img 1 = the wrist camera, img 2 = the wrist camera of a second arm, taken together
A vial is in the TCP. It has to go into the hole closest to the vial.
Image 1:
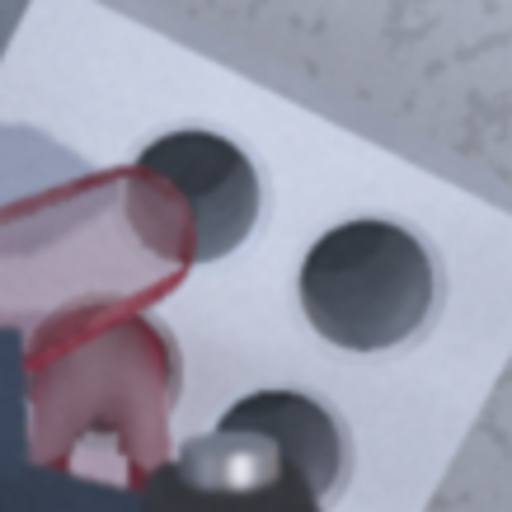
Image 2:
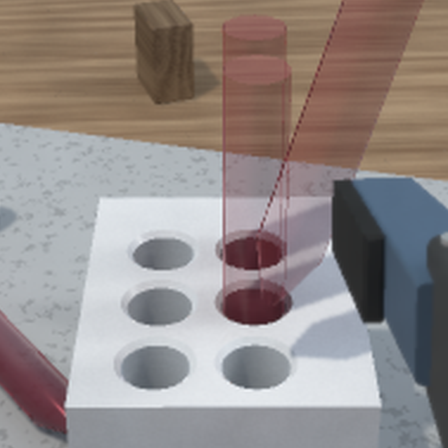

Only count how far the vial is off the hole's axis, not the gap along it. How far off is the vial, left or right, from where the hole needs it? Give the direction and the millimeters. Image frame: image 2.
2 mm right

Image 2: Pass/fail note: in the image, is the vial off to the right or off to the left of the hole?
Off to the right

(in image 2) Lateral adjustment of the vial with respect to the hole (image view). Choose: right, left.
Left

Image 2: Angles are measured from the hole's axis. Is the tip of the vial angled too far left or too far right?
Too far left

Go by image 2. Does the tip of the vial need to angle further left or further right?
Further right

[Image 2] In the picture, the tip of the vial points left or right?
left

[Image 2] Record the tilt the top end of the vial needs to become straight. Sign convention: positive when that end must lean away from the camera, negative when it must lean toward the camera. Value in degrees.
-10°

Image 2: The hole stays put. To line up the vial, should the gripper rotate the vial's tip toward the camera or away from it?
Rotate the tip 10° away from the camera.
